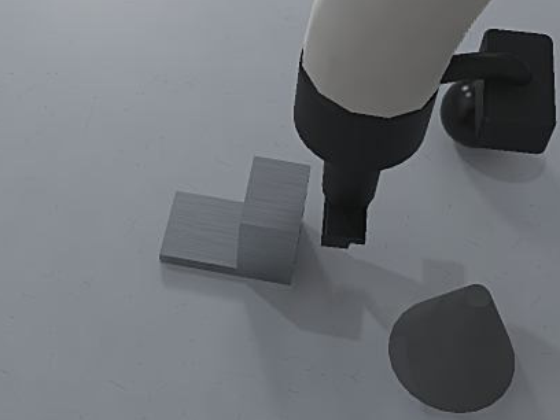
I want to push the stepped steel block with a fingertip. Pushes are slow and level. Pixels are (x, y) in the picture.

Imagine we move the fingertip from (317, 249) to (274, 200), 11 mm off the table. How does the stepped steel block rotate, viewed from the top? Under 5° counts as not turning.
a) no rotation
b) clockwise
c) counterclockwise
c
